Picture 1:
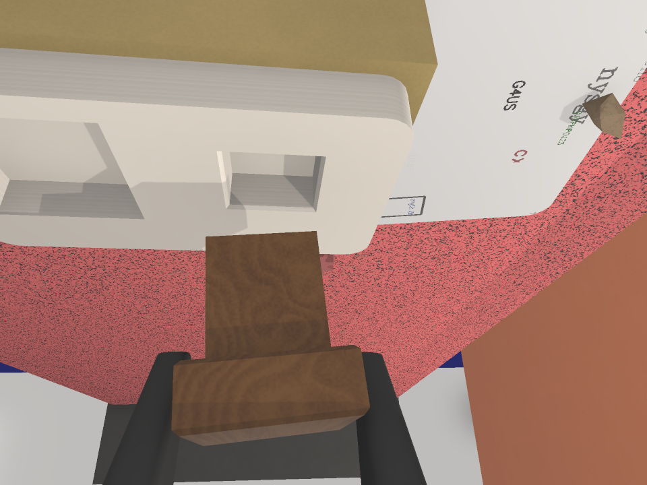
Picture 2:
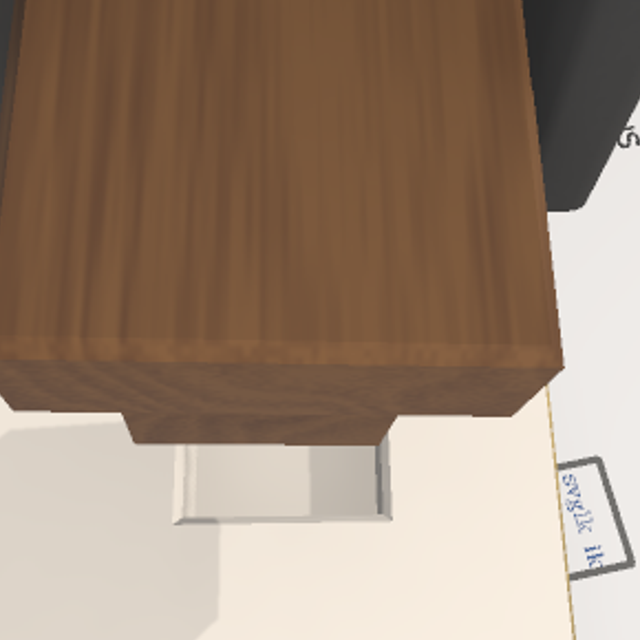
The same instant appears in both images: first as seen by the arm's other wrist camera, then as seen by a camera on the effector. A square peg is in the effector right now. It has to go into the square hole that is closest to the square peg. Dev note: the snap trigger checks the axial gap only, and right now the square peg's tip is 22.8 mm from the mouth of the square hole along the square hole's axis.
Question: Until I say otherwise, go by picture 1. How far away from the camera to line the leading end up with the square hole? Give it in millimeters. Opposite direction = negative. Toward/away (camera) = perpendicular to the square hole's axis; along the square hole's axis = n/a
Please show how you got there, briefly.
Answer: Picture 1: leading end at (262, 257), square hole at (271, 185)
Picture 2: leading end at (258, 331), square hole at (282, 417)
Let g be the gap along the axis, d the offset away from picture 1's camera, and s the offset to the right in picture 1
s ≈ -1.5 mm
In picture 1 it looks 17.3 mm out along the axis: 0.82 g + 0.57 d = 17.3
In picture 2 it looks 9.0 mm out along the axis: 0.28 g - 0.95 d - 0.16 s = 9.0
Solving: g = 22.8 mm, d = -2.5 mm
=> 2.5
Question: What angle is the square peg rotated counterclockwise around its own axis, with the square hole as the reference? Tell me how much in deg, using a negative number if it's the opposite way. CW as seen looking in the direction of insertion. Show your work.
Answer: Across its leading end, its midline runs from (211, 260) to (312, 254)
Matched to the square hole, that would run from (211, 260) to (312, 254)
So it's rolled about 0°
=> 0
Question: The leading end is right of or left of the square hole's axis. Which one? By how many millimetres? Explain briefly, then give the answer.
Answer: Leading end at (262, 257), square hole at (271, 185)
Gap along the axis ≈ 22.8 mm
Pushed straight in, it lands at (266, 179)
Its miss has a component of 5.7 px left
Scale that way ≈ 3.79 px/mm
Offset = 5.7 / 3.79 = 1.5 mm
=> 1.5 mm left
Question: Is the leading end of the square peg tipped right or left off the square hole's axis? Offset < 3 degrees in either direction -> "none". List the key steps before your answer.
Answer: Leading end at (262, 257)
30 mm back along its center line: (270, 386)
If it were straight, that would be at (257, 386)
The difference has a component of 13.6 px right
At about 4.82 px/mm, that's 13.6 / 4.82 = 2.8 mm
Its rear end leans asin(2.8 / 30) = 5° that way, so its leading end points left
=> left
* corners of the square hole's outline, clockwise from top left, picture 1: (221, 153), (321, 158), (313, 210), (229, 207)
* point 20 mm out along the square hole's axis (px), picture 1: (269, 251)
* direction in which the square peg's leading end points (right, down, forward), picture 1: [-0.12, -0.89, 0.44]
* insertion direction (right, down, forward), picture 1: [-0.02, -0.89, 0.46]
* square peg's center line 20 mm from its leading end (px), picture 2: (265, 242)
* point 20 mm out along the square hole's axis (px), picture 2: (274, 363)
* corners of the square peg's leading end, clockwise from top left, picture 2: (146, 223), (370, 230), (378, 445), (134, 444)
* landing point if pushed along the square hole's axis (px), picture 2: (270, 397)
